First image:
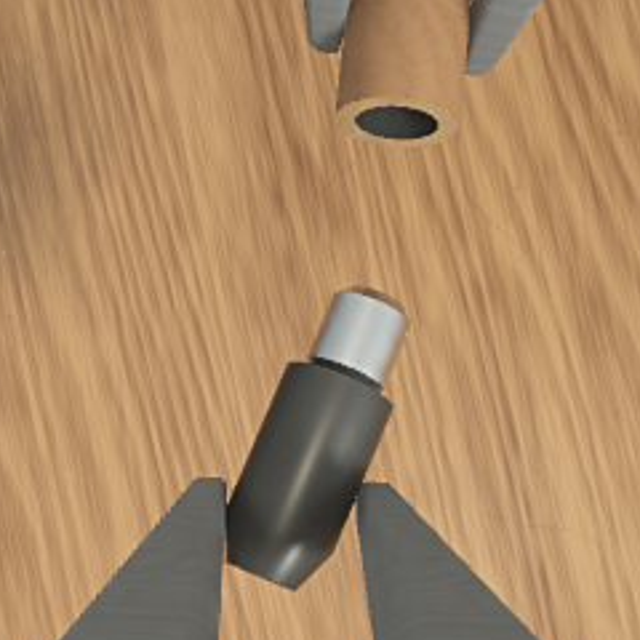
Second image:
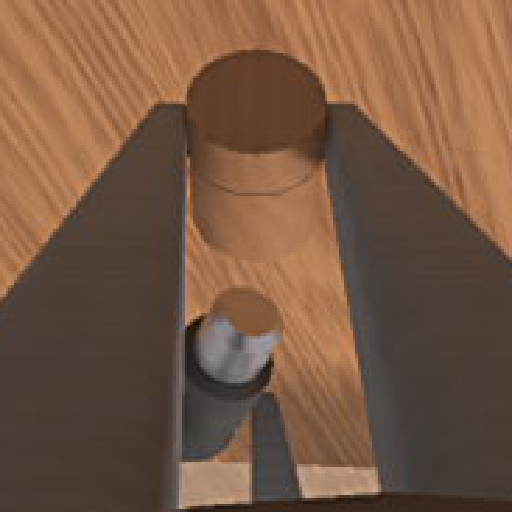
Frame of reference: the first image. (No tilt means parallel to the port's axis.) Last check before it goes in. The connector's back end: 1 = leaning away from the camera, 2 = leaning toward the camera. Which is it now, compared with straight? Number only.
2
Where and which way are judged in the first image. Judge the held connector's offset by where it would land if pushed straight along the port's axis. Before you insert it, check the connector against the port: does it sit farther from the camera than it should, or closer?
Closer
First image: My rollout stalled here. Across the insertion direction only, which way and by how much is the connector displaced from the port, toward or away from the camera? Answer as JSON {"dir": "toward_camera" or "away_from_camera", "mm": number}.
{"dir": "toward_camera", "mm": 0.9}
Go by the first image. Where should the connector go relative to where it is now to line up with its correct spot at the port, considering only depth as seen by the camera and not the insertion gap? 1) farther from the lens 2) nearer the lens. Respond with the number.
1
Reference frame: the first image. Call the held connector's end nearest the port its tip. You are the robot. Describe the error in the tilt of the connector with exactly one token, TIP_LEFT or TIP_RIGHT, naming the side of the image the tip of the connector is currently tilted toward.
TIP_RIGHT
